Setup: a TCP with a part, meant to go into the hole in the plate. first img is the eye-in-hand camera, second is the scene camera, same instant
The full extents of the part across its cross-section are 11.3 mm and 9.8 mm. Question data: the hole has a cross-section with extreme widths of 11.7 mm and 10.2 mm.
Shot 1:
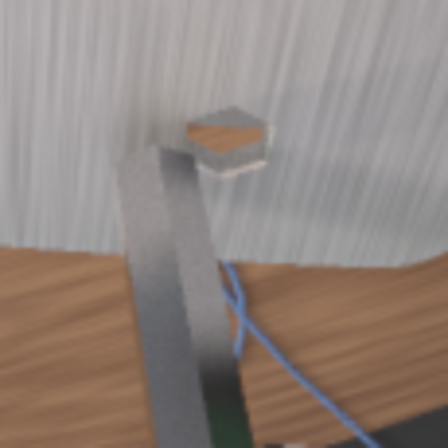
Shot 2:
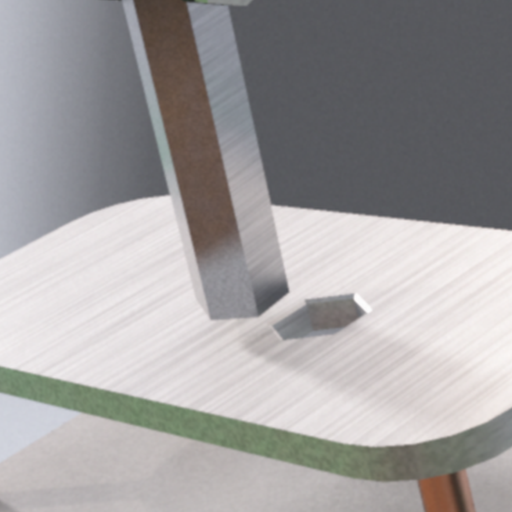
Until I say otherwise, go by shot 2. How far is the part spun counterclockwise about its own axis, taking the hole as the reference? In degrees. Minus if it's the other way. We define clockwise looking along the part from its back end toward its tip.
3
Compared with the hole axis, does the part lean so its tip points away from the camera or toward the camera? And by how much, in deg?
Away, 10°
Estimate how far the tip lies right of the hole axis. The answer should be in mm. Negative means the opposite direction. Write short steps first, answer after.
Tip at [242, 295], hole at [318, 316]
Gap along the axis ≈ 3.0 mm
Pushed straight in, it lands at [248, 318]
Its miss has a component of 68.5 px left
Scale that way ≈ 8.66 px/mm
Offset = 68.5 / 8.66 = 7.9 mm
So: -7.9
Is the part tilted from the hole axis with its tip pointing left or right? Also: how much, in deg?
Left, 2°
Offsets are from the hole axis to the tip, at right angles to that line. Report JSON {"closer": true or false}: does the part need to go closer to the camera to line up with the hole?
{"closer": true}
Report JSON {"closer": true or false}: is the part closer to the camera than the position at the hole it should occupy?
{"closer": false}
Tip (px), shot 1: [153, 173]
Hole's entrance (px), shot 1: [227, 143]
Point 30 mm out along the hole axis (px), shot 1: [239, 348]
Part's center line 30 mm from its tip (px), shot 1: [192, 394]
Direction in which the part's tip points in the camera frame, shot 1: [-0.10, -0.71, 0.70]
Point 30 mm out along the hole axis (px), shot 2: [255, 69]
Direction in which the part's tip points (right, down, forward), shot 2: [0.16, 0.85, 0.50]
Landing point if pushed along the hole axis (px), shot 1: [152, 155]
